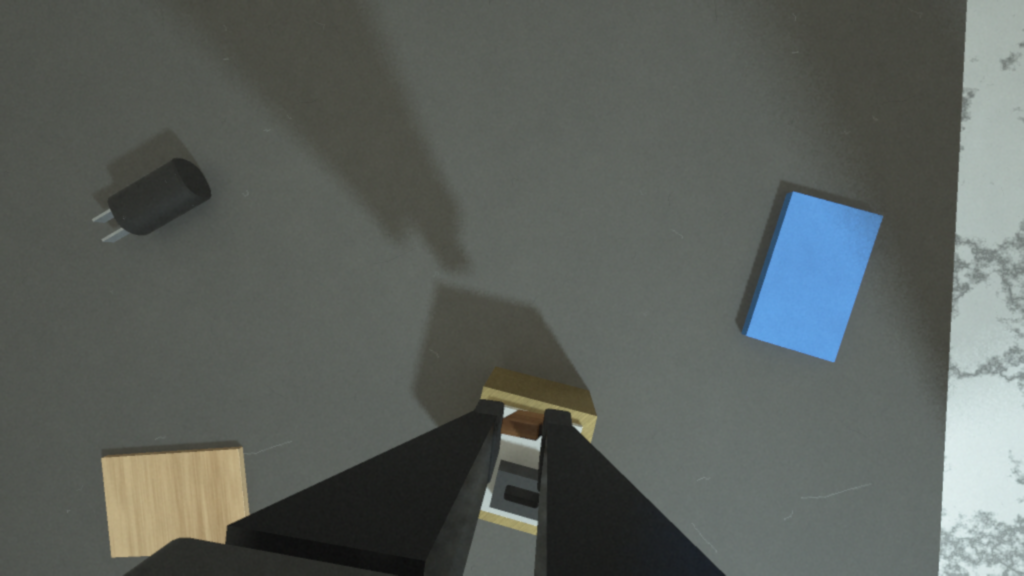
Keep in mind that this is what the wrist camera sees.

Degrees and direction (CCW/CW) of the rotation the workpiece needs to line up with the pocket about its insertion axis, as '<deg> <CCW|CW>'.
7 CW
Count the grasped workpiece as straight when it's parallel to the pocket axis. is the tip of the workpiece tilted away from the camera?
yes
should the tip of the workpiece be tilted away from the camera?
no
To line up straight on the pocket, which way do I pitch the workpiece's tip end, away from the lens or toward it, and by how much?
Toward the lens, 9°
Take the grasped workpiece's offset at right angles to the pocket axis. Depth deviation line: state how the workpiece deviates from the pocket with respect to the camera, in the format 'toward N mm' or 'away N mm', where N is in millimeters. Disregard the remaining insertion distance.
toward 33.7 mm
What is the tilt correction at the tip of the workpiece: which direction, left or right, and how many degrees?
Left, 11°
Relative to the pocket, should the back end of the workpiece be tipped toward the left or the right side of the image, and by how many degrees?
Toward the right side, 11 degrees
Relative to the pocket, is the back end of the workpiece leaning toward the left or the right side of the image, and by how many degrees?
Toward the left side, 11 degrees
